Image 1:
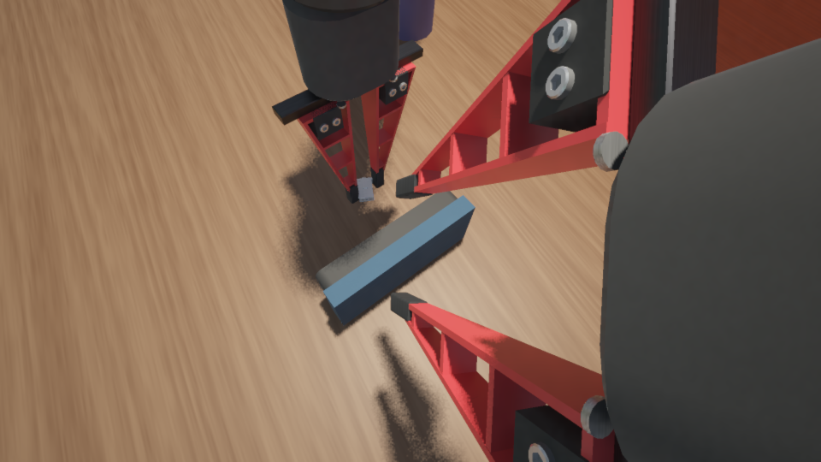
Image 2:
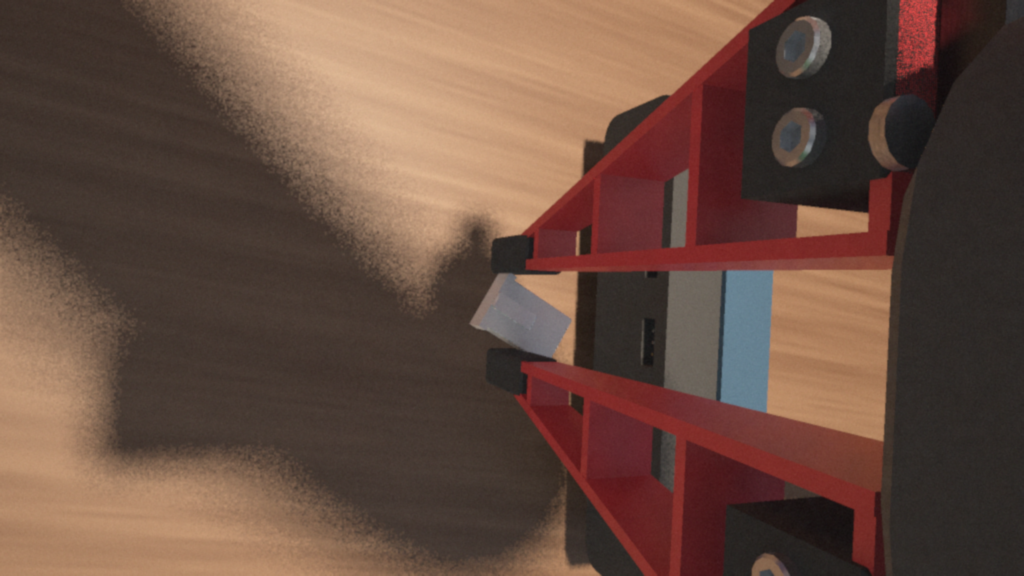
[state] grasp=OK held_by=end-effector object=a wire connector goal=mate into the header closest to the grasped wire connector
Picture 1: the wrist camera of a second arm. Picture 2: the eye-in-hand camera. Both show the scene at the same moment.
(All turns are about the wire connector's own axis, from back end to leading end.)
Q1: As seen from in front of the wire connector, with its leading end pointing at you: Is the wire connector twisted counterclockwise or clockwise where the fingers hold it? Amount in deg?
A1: 0 degrees
